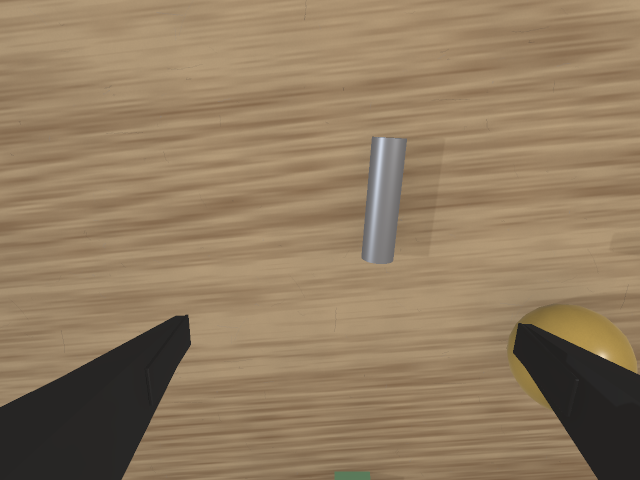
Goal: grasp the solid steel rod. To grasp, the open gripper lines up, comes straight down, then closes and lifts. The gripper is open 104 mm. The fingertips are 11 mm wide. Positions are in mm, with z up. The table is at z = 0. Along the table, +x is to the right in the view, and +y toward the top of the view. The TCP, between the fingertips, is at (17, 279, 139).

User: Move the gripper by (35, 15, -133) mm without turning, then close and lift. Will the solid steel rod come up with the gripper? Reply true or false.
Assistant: true
